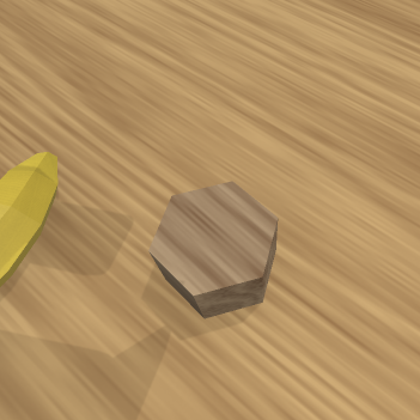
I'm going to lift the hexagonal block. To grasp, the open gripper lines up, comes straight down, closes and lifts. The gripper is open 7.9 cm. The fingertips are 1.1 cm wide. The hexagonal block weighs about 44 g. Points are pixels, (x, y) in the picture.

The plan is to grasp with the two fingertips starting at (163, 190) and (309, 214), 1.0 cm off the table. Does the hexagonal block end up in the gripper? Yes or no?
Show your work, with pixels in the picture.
Way in: clear.
The fingers overlap it by 2.4 cm from their tips.
They meet a corner or a slope.
That's too steep for friction to hold.
Answer: No
